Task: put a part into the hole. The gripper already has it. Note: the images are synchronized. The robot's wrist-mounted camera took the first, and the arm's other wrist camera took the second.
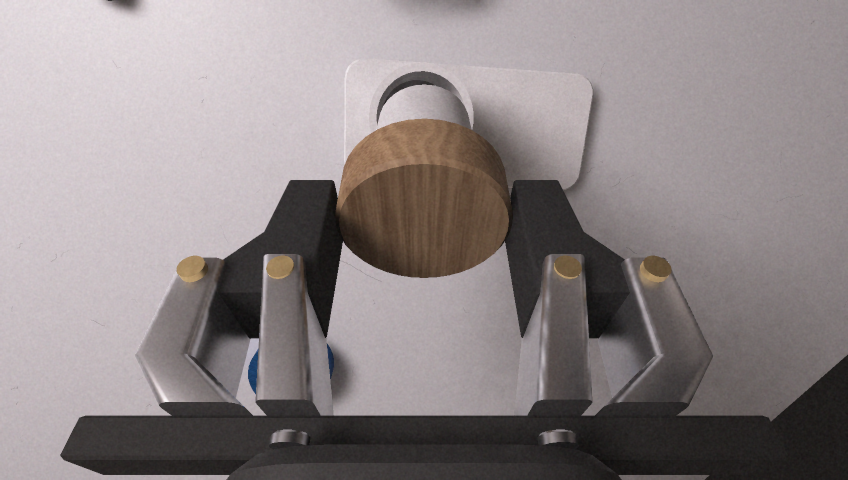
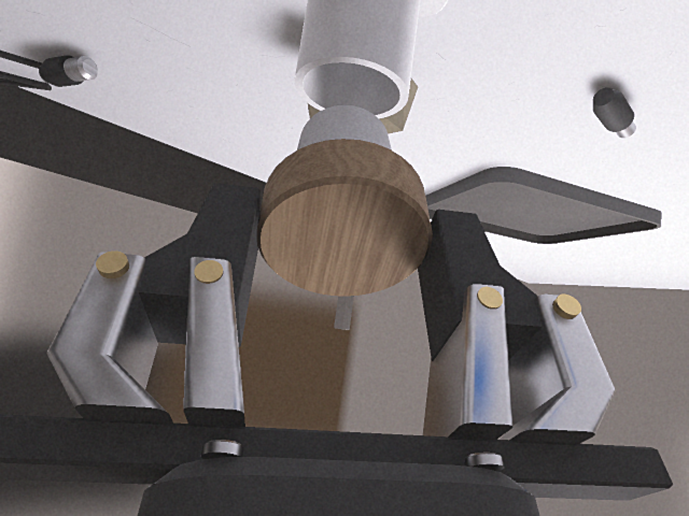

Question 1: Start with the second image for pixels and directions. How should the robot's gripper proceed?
Swing the part's rear end 4.8° to the left and 32.8° away from the viewer, pivoting on its leading end. Move the part 1.6 mm away from the viewer. Then push it straight in.
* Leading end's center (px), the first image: [424, 126]
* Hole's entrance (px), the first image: [421, 119]
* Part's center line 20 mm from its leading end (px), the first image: [424, 174]
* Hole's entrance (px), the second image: [351, 92]
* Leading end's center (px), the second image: [344, 146]
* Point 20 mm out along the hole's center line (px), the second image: [341, 158]
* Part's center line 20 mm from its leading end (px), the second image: [344, 193]
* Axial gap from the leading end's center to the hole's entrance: 17.0 mm
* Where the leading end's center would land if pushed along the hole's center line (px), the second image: [352, 89]
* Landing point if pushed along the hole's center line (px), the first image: [421, 124]
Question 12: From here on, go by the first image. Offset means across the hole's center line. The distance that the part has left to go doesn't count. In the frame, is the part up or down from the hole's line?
It's down from the line in the frame.
